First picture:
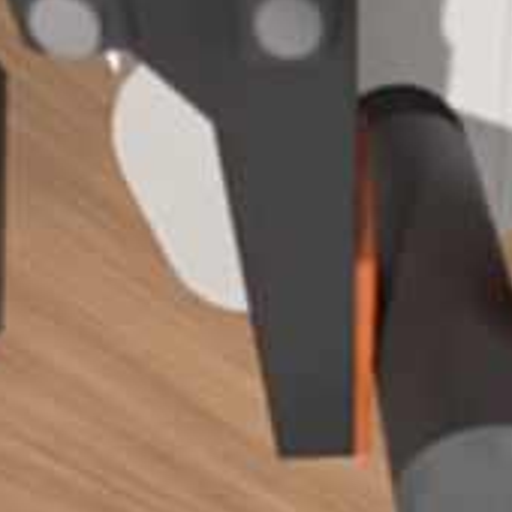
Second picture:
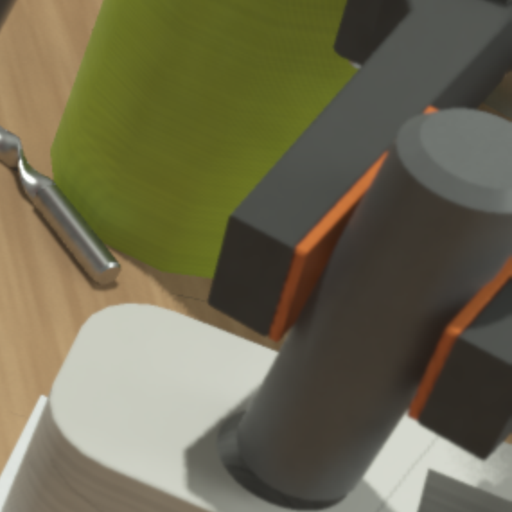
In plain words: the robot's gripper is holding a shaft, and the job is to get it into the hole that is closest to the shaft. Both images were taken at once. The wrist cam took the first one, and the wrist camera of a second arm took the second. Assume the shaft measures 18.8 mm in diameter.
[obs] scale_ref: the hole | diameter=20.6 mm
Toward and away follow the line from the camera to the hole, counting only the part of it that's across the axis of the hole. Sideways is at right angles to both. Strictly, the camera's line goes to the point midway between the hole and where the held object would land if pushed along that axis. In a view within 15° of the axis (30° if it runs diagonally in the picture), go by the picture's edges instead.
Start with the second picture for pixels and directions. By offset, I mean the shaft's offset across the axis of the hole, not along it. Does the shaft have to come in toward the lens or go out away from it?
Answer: out
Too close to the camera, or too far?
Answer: Too close.
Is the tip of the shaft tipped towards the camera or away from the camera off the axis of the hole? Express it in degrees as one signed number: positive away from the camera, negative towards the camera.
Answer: +2.7
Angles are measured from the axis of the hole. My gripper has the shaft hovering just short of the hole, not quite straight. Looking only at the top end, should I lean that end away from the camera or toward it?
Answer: Away from the camera.
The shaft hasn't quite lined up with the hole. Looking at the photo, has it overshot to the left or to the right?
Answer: It has overshot to the right.
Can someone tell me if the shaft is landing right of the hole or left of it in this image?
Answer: It's landing right of it.
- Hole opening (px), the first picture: (395, 161)
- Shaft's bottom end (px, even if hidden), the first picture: (407, 173)
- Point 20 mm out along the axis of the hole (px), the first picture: (414, 241)
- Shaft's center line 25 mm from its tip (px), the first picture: (433, 286)
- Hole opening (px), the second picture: (284, 458)
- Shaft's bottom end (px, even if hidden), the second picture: (295, 458)
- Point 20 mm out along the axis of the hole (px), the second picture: (338, 369)
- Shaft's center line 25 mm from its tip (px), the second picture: (361, 348)
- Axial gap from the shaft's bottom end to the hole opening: 1.9 mm
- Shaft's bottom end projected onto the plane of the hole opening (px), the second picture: (290, 466)
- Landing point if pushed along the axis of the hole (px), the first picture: (405, 166)
